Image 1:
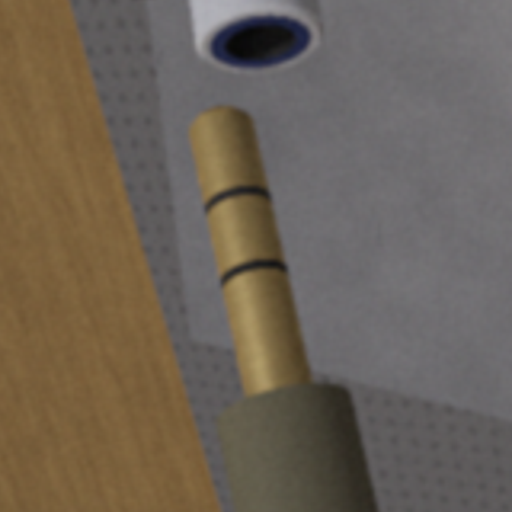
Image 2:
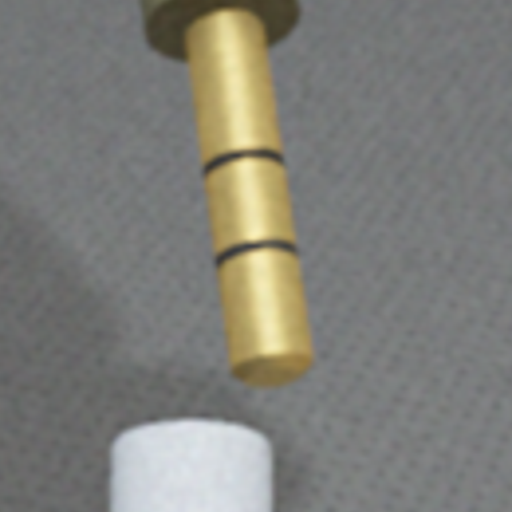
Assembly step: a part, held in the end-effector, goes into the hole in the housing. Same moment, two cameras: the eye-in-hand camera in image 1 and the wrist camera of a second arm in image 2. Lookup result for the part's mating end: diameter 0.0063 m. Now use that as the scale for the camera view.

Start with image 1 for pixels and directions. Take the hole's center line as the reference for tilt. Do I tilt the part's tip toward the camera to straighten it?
Yes.
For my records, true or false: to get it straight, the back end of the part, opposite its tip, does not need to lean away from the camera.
False
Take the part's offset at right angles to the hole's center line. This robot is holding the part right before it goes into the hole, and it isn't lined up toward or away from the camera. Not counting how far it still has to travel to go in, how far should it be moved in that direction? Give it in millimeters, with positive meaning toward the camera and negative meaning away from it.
+4.1 mm
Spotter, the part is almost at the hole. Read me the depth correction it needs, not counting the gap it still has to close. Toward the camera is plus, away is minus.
+4.1 mm
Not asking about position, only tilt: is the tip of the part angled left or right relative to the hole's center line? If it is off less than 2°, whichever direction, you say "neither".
left
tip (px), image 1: (219, 118)
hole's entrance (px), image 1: (260, 42)
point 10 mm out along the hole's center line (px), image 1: (274, 143)
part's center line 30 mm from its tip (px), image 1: (284, 409)
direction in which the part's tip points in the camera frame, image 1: [-0.21, -0.95, 0.22]
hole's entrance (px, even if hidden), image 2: (191, 444)
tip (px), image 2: (273, 378)
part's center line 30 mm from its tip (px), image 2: (222, 23)
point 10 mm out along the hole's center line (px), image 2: (190, 319)
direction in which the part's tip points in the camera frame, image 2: [0.12, 0.97, -0.22]
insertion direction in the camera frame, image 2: [0.00, 0.97, -0.23]
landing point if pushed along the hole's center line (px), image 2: (274, 441)
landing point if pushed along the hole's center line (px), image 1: (213, 70)
